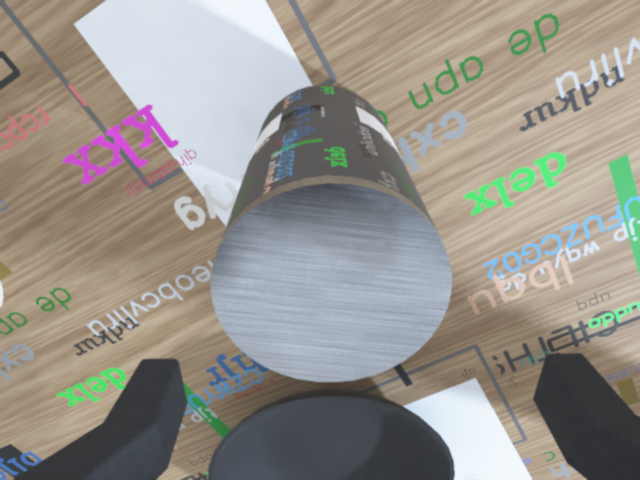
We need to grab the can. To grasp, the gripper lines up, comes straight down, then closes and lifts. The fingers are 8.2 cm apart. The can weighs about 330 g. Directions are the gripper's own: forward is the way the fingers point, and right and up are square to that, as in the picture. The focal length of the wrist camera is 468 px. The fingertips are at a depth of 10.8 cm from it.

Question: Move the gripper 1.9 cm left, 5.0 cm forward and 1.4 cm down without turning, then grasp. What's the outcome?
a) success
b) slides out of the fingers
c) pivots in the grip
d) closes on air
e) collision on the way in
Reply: e

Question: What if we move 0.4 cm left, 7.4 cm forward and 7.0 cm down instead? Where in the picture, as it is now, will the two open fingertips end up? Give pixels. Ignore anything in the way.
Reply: (238, 373) and (424, 371)

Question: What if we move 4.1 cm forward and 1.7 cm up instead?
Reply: (209, 231) and (492, 228)
